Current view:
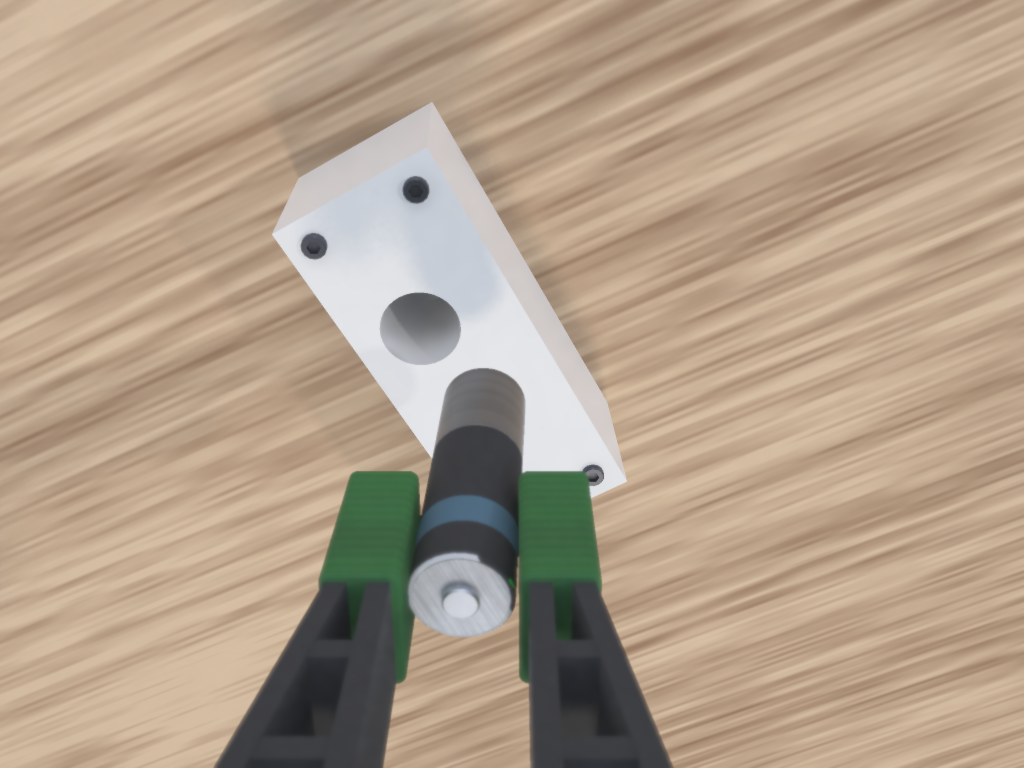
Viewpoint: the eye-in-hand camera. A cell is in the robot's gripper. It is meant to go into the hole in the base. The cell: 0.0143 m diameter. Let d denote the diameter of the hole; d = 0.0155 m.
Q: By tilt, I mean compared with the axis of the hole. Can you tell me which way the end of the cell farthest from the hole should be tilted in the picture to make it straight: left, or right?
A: Right
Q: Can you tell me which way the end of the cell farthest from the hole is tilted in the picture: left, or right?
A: Left
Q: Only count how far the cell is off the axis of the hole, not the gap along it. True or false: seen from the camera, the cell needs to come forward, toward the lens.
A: True
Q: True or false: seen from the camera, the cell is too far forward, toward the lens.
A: False
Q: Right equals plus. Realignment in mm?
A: -12 mm
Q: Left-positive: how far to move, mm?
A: 12 mm
